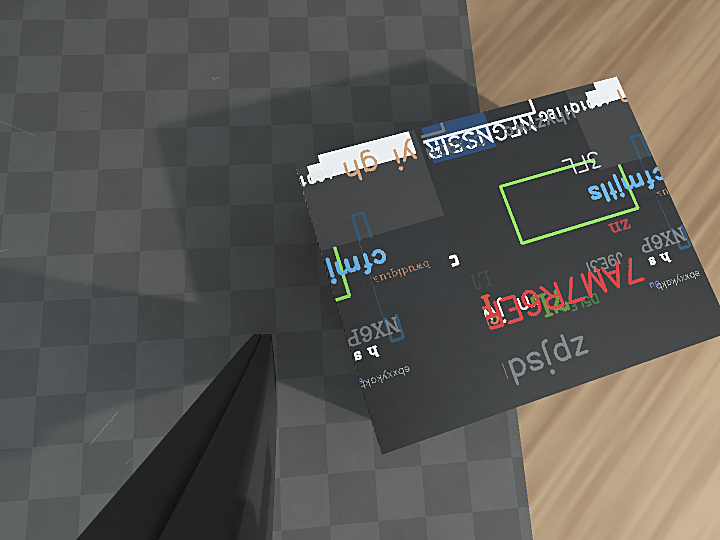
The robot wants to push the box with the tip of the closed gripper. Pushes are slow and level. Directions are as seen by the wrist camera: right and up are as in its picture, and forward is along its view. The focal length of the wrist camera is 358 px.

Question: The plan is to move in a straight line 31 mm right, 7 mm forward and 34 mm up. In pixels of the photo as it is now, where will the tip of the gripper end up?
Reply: (363, 247)

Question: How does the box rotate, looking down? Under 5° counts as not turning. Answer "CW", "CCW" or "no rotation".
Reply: CW
